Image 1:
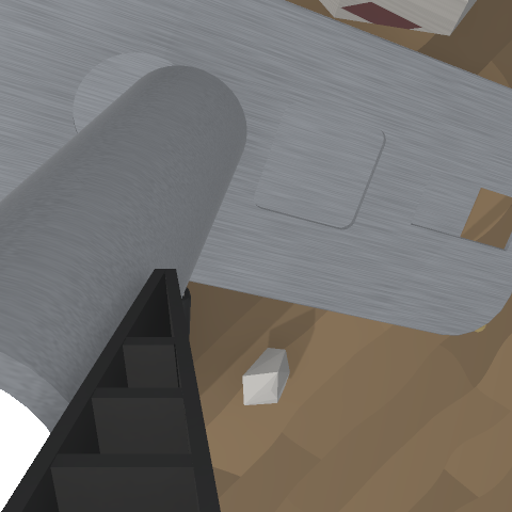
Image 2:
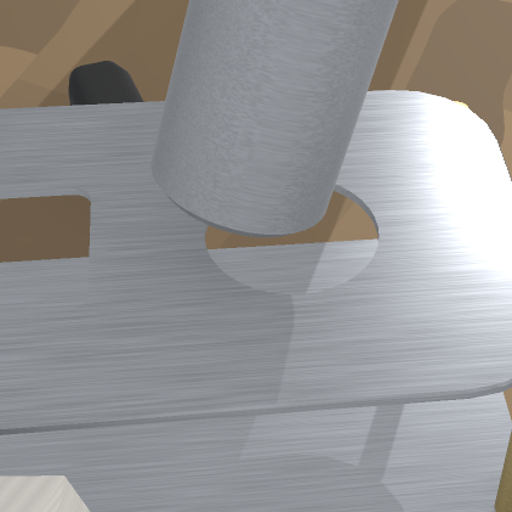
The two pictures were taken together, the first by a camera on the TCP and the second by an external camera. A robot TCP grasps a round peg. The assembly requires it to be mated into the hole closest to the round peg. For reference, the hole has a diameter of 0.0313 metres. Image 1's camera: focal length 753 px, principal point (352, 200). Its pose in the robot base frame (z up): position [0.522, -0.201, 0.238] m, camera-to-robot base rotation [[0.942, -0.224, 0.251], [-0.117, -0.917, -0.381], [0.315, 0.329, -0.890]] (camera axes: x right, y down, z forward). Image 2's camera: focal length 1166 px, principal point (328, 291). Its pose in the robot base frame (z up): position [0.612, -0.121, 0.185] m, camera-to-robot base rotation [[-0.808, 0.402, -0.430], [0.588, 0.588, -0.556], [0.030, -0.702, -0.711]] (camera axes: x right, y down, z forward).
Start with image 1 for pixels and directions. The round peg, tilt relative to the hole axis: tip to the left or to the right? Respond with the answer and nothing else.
right
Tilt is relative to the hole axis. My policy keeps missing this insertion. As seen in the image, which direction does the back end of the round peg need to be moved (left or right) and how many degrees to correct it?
Right, 18 degrees
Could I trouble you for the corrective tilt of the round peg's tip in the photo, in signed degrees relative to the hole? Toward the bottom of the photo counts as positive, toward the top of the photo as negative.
+2°
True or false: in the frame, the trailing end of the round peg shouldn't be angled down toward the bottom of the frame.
True
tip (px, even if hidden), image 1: (185, 125)
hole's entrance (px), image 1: (138, 114)
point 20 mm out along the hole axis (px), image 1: (144, 134)
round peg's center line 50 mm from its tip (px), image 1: (128, 205)
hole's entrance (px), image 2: (291, 231)
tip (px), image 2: (237, 192)
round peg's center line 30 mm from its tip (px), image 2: (284, 29)
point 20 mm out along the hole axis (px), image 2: (292, 143)
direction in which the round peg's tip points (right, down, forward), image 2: [-0.29, 0.79, 0.54]
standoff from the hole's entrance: 13 mm
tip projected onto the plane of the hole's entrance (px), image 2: (239, 247)
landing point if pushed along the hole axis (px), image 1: (179, 113)
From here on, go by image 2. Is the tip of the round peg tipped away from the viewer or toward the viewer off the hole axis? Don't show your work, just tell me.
toward
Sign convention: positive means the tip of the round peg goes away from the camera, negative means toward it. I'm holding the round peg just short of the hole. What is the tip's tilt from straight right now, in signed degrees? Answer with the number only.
-10
